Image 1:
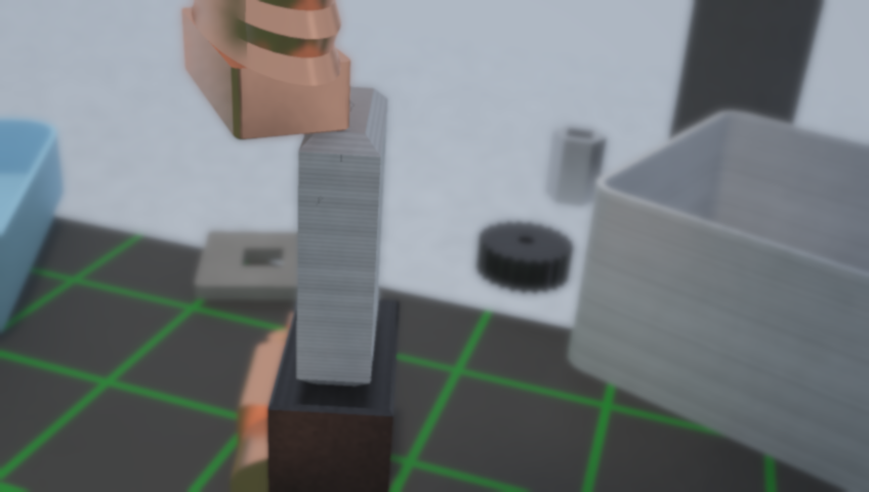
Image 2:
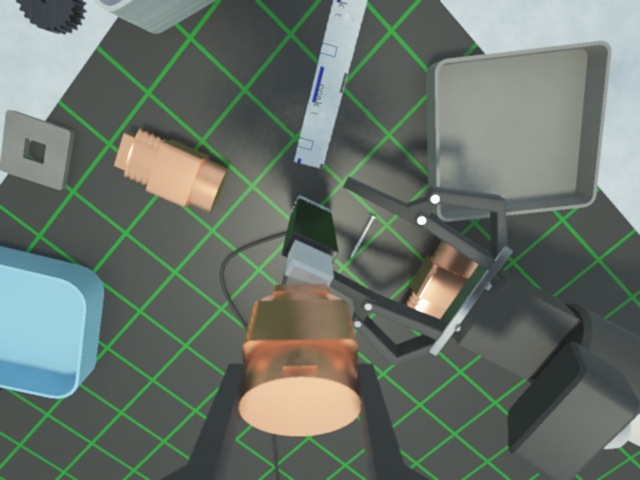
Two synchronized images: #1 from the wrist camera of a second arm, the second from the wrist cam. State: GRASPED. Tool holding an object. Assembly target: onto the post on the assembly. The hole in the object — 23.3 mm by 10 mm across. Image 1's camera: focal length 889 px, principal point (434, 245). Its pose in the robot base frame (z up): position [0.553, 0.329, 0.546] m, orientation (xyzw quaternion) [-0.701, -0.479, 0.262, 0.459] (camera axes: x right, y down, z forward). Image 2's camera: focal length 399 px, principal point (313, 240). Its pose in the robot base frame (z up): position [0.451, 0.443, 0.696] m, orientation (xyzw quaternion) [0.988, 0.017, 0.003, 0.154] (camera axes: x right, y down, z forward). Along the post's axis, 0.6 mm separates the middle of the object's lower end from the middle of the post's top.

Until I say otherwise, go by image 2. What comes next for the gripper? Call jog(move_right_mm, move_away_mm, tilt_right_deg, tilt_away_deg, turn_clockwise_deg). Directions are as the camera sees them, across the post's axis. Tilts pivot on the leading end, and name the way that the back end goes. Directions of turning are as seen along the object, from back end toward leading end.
jog(3.6, -10.0, -2, -1, 26)
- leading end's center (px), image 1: (261, 97)
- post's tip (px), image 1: (347, 107)
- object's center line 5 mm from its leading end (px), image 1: (260, 58)
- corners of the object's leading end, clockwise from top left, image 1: (182, 69), (282, 62), (351, 130), (235, 142)
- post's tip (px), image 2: (309, 277)
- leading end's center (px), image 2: (301, 296)
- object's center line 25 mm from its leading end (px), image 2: (300, 321)
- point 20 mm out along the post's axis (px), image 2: (308, 295)
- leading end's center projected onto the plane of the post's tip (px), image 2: (301, 295)
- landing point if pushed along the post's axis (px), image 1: (261, 102)
